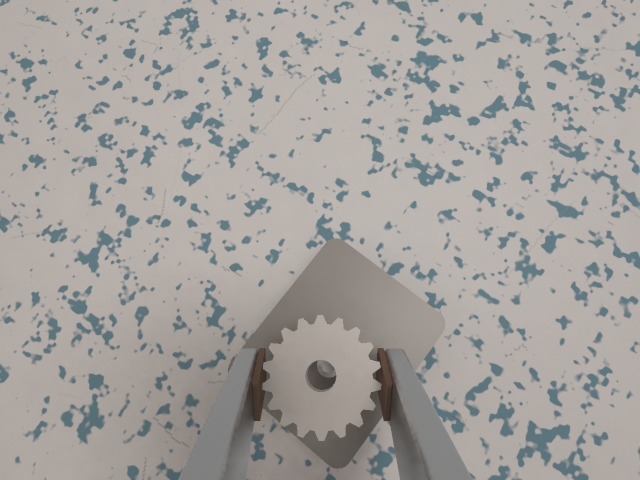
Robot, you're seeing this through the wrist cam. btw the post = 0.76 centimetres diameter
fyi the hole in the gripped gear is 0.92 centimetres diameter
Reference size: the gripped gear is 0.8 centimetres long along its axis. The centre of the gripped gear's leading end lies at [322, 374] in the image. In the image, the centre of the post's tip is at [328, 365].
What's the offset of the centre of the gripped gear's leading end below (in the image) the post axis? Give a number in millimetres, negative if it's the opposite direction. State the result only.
+2.6
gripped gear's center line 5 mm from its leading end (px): [321, 375]
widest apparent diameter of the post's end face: 15 px
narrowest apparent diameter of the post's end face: 14 px
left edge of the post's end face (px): [321, 365]
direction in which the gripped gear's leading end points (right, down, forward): [0.07, 0.24, 0.97]
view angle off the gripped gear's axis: 4°

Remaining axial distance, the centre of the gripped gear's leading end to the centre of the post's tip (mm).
Hard to tell from nearly end-on: roughly 0 to 13 mm. A look from the side would help.
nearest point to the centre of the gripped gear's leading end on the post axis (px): [328, 365]
